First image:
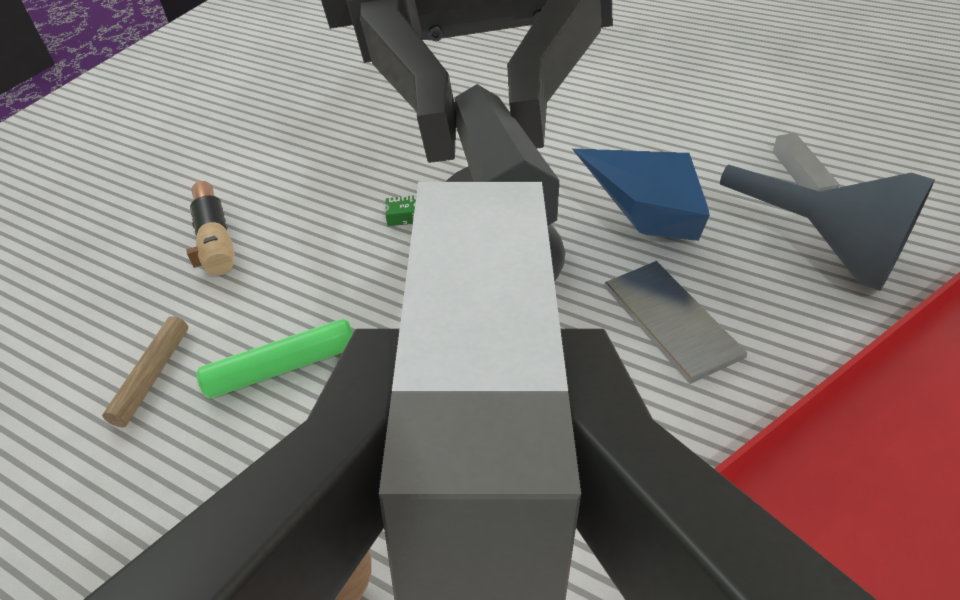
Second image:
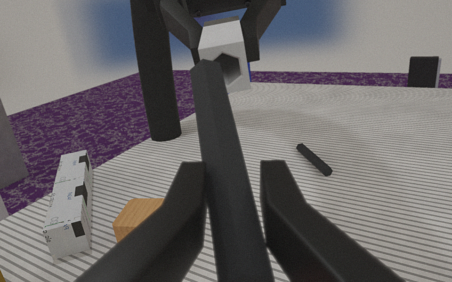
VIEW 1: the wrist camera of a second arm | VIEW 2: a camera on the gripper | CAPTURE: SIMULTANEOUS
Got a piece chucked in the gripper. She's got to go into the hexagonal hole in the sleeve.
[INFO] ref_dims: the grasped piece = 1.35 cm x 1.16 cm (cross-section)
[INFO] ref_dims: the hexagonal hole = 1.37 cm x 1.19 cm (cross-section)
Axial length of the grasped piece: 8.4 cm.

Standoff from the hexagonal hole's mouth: 7.0 mm
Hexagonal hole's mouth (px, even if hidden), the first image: x=479, y=238
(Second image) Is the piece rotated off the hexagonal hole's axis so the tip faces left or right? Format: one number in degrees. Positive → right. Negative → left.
-9
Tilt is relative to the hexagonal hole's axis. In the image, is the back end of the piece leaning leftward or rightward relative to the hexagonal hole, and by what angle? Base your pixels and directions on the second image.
Rightward, 9°
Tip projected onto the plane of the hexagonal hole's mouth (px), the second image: x=207, y=67
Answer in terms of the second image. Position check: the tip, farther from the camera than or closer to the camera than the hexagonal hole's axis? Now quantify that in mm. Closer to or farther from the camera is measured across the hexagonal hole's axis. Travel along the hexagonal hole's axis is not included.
Closer, 0.6 mm
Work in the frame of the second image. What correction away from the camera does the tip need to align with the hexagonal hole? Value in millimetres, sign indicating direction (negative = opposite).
+0.6
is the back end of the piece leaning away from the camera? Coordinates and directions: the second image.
yes
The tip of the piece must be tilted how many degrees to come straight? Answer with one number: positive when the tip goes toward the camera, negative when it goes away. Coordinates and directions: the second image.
-14°
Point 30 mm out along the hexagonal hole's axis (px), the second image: x=225, y=99
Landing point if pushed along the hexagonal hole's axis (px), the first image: x=525, y=226
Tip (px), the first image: x=522, y=201
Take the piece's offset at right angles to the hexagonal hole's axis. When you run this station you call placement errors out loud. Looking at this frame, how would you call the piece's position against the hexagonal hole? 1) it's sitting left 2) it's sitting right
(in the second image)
1
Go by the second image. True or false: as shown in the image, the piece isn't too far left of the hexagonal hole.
False
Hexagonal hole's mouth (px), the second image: x=225, y=70
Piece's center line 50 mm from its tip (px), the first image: x=490, y=136
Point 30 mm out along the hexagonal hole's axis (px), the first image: x=479, y=146
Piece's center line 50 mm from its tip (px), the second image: x=225, y=170
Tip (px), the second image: x=206, y=73
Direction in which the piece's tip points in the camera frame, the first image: [0.09, 0.41, -0.91]
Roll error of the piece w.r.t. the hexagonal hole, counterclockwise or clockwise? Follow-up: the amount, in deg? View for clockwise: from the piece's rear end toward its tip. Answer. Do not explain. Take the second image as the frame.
Counterclockwise, 1 degree
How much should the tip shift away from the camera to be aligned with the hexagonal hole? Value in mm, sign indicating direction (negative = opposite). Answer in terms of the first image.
+1.9
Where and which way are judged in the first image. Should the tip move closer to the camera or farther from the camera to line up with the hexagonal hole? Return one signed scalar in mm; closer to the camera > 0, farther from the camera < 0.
-1.9
